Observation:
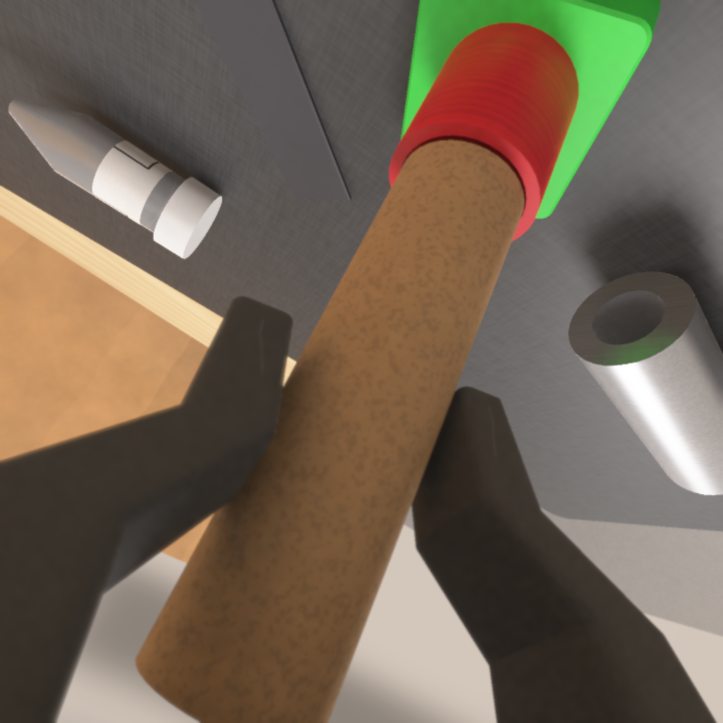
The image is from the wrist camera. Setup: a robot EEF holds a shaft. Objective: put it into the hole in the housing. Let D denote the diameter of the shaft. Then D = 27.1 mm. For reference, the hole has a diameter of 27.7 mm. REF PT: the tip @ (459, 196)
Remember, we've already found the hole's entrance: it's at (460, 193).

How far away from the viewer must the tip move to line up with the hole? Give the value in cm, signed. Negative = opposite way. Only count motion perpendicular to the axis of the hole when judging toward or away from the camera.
0.02
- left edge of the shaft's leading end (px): (401, 171)
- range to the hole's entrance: 11.1 cm
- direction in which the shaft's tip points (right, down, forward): [0.40, -0.83, 0.38]
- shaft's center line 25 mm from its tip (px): (417, 287)
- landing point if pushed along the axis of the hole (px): (461, 192)
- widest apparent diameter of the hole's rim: 130 px
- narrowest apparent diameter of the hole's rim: 99 px
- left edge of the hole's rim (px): (401, 166)
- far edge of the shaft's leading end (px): (441, 235)
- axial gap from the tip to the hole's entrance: 0.13 cm
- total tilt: 0°
